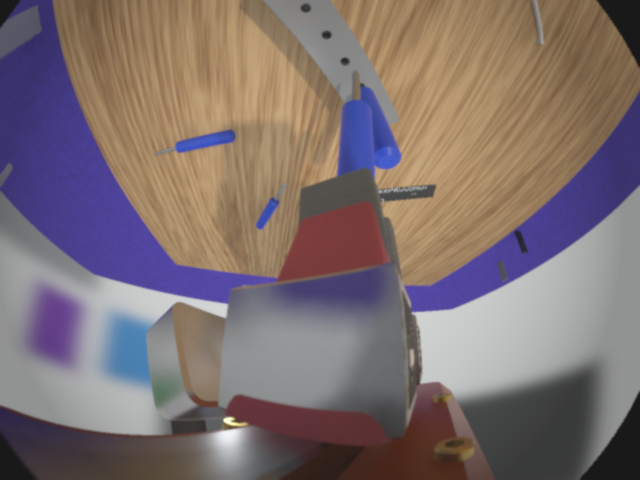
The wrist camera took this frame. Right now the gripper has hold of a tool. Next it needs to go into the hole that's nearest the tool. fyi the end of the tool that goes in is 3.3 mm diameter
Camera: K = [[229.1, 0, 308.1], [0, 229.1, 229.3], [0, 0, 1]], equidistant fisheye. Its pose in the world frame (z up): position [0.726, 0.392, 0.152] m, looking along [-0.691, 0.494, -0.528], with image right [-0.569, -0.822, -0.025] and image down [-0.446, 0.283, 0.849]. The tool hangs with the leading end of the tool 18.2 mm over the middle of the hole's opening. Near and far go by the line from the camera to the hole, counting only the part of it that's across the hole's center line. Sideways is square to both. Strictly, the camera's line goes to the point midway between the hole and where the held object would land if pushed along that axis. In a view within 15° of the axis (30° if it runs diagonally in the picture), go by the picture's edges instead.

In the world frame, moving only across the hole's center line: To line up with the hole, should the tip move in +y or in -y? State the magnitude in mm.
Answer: +y, 3.1 mm

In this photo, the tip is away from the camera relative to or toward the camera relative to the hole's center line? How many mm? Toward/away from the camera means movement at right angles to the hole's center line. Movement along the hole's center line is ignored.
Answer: toward, 0.1 mm

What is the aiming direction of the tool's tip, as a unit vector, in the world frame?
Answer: [0.08, -0.18, -0.98]

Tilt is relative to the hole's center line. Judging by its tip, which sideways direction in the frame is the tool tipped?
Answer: Right

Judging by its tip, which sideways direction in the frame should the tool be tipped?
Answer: Left

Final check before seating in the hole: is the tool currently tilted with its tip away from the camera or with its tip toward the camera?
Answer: It is tilted with its tip 6° toward the camera.

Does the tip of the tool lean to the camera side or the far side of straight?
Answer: It leans to the camera side, by 6°.

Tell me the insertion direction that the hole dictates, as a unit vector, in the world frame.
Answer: [0.00, 0.00, -1.00]

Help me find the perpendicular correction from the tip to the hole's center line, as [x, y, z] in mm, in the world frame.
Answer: [0.3, 3.1, 0.0]

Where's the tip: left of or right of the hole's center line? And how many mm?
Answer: right, 3.1 mm

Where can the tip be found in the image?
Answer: (355, 70)

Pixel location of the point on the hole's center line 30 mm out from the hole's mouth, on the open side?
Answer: (352, 81)

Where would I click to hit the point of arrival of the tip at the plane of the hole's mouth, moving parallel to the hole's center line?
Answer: (350, 60)

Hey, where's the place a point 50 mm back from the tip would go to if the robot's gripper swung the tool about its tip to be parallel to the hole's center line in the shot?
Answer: (378, 124)

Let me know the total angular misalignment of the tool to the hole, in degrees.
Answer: 11°
